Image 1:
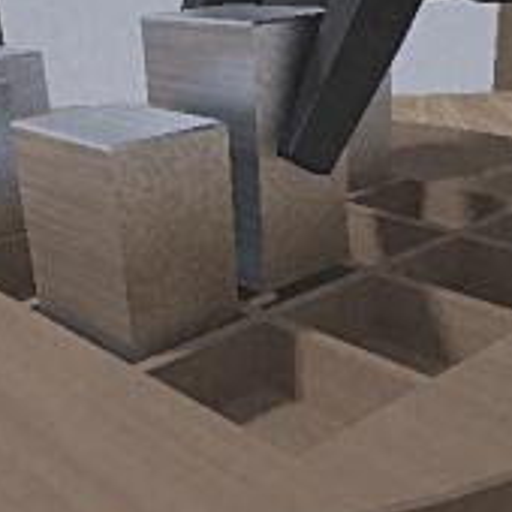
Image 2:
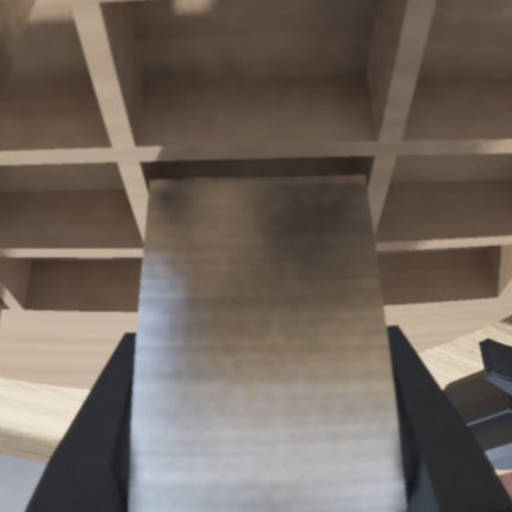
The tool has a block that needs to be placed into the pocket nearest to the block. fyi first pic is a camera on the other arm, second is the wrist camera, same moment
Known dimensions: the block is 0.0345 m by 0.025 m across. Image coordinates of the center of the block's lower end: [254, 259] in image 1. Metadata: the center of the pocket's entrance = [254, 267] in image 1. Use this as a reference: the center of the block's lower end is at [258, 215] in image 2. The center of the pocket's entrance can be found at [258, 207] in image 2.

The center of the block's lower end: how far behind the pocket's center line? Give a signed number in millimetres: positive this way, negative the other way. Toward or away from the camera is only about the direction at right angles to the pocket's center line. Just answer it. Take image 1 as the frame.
0
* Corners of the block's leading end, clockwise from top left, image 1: [168, 256], [244, 231], [343, 263], [265, 294]
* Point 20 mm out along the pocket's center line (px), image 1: [250, 181]
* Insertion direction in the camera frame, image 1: [0.04, 0.91, 0.40]
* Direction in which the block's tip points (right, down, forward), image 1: [0.04, 0.91, 0.40]
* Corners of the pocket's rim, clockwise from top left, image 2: [139, 161], [375, 155], [354, 243], [163, 248]
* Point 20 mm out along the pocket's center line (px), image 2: [261, 311]
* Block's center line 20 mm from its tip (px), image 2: [261, 321]
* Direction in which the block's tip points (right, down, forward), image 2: [-0.04, -0.80, 0.60]
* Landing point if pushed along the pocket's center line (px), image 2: [258, 207]
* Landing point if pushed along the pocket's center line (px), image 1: [254, 267]
